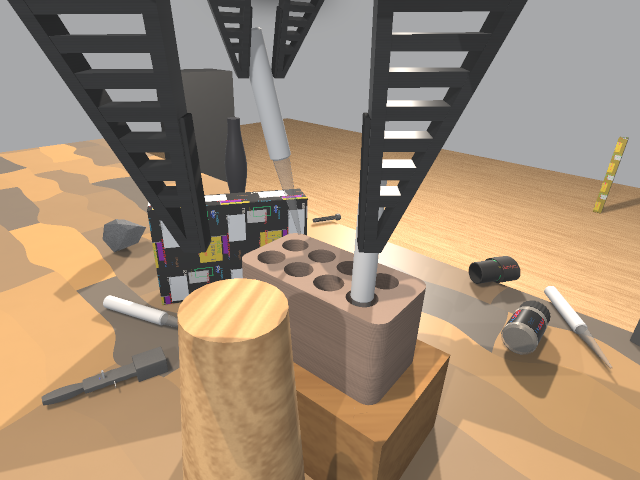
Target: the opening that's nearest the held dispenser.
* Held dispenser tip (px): x=299, y=234
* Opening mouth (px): x=295, y=245
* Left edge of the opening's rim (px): x=282, y=245
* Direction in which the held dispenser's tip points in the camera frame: [0.19, 0.88, 0.44]
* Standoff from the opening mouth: 10.1 mm
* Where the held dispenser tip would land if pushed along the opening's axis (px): x=299, y=249
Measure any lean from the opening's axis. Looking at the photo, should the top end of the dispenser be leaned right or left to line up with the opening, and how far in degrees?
Right, 13°
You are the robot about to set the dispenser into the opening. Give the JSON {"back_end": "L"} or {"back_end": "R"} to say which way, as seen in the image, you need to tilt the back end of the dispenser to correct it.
{"back_end": "R"}
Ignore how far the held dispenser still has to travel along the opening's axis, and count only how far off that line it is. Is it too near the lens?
Yes
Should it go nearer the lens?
No
